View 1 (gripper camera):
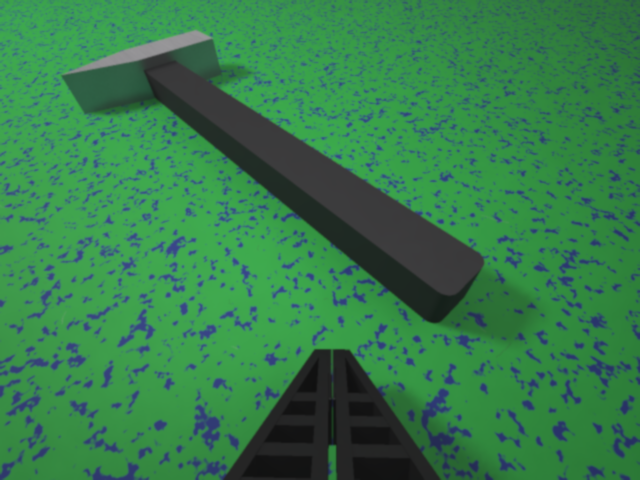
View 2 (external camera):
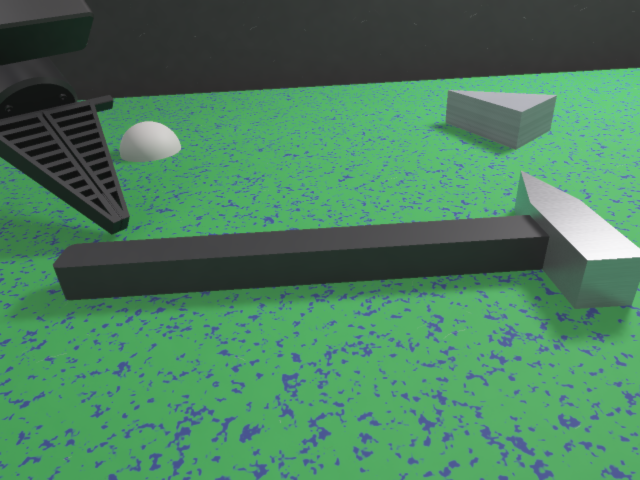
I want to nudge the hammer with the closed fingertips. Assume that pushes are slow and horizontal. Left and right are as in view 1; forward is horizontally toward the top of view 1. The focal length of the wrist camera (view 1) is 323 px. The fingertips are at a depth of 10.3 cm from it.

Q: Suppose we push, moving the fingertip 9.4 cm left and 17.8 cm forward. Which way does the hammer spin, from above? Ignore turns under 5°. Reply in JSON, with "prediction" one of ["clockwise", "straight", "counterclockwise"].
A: {"prediction": "counterclockwise"}

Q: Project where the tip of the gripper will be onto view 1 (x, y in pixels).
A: (187, 103)
